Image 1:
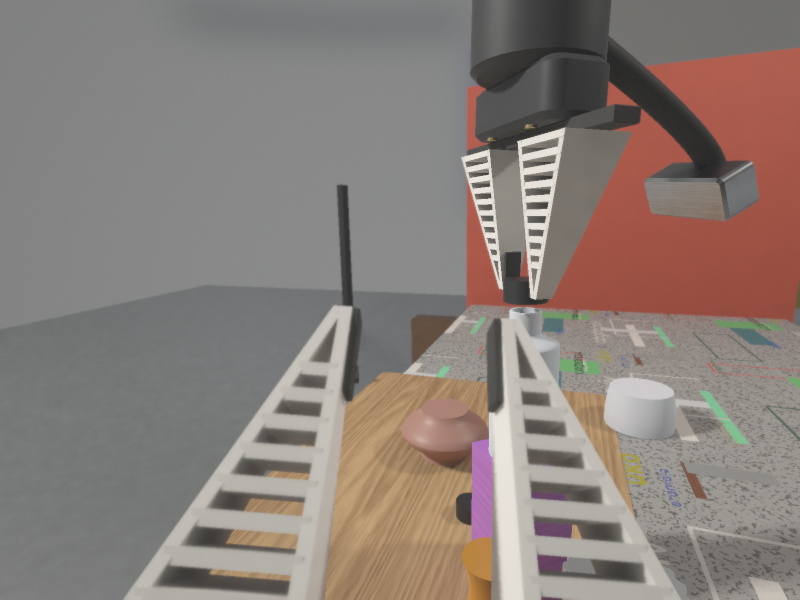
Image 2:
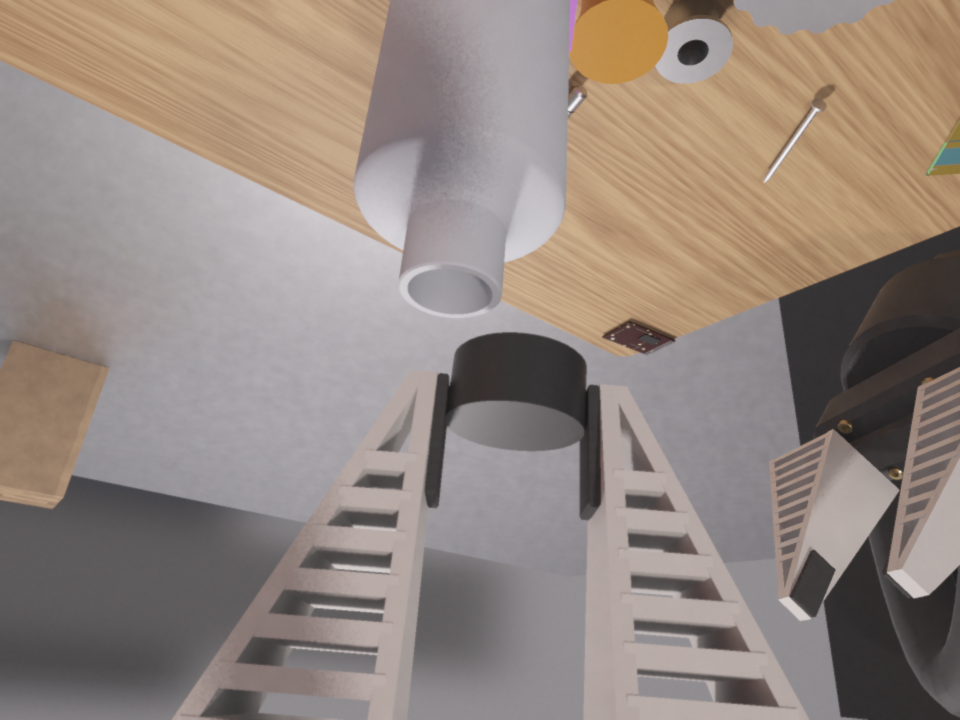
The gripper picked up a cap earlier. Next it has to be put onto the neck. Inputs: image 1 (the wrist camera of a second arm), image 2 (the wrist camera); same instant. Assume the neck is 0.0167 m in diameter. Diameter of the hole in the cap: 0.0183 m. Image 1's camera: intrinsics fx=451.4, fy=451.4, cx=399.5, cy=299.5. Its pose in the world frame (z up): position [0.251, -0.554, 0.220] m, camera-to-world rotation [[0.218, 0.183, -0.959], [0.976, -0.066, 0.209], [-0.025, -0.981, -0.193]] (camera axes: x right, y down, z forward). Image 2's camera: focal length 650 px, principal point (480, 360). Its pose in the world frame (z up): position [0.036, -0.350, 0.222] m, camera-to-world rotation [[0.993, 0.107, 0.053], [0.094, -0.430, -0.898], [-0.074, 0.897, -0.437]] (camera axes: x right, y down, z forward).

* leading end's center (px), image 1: (525, 301)
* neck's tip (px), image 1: (525, 310)
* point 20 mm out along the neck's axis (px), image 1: (526, 273)
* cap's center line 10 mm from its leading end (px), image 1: (525, 281)
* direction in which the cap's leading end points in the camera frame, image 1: [0.03, 0.99, 0.16]
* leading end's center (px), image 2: (519, 363)
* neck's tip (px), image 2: (449, 293)
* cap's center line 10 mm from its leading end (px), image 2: (514, 419)
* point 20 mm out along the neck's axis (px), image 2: (437, 409)
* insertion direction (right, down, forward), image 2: [0.07, -0.90, 0.44]
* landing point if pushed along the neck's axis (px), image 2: (522, 322)
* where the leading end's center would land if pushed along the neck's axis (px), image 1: (525, 316)

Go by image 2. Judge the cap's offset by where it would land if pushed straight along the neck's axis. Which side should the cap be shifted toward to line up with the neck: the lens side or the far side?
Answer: the lens side

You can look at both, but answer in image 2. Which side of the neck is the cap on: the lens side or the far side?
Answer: the far side

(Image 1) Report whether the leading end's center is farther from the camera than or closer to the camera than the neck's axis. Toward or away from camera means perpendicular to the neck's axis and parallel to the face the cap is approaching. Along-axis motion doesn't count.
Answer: closer

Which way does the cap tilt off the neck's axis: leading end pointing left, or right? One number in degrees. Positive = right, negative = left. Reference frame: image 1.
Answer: 1.1
